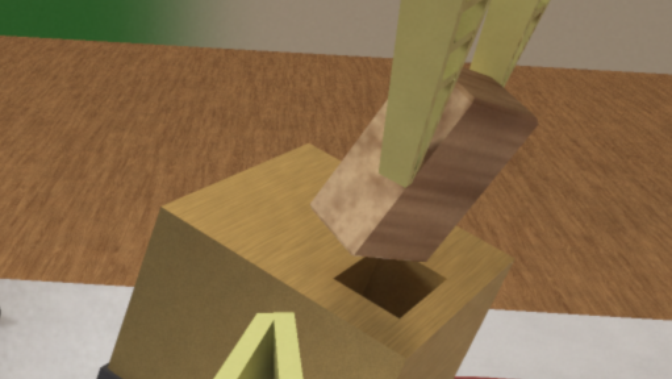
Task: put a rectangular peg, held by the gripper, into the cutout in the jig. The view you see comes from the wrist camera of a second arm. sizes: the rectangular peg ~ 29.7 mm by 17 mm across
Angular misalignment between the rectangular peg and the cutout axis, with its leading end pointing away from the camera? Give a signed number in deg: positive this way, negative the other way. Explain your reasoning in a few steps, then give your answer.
If it were straight, the rectangular peg would be seen about 65° from end-on
It's seen about 70° from end-on
Its tail end leans 70 - 65 = 5° farther from the camera, so its leading end points closer to the camera
Answer: -5
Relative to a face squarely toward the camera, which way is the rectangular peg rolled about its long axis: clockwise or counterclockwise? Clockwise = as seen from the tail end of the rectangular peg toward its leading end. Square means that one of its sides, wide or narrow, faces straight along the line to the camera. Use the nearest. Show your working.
Across its leading end, its midline runs from [348, 215] to [387, 258]
Square to the camera, that would run from [341, 216] to [393, 256]
So it's rolled about 29° clockwise
Answer: clockwise
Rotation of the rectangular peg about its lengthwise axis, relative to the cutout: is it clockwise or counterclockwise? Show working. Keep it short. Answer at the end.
Across its leading end, its midline runs from [348, 215] to [387, 258]
Matched to the cutout, that would run from [343, 215] to [391, 258]
So it's rolled about 19° clockwise
Answer: clockwise
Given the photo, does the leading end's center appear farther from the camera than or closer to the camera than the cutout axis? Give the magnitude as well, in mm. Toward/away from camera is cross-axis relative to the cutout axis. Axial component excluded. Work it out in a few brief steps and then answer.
Leading end at [367, 236], cutout at [392, 278]
Gap along the axis ≈ 14.4 mm
Pushed straight in, it lands at [345, 286]
Its miss has a component of 26.4 px closer to the camera
Scale that way ≈ 1.89 px/mm
Offset = 26.4 / 1.89 = 14.0 mm
Answer: 14.0 mm closer
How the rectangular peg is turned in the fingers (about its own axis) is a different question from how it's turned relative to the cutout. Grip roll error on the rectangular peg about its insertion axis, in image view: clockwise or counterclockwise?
clockwise
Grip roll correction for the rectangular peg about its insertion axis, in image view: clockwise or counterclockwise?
counterclockwise
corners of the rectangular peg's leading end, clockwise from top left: [312, 210], [381, 219], [419, 261], [351, 255]
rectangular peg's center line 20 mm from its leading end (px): [418, 170]
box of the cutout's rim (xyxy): [332, 242, 447, 318]
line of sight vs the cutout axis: 63°
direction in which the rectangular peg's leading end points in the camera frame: [-0.53, 0.75, 0.39]
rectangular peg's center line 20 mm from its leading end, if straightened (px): [399, 162]
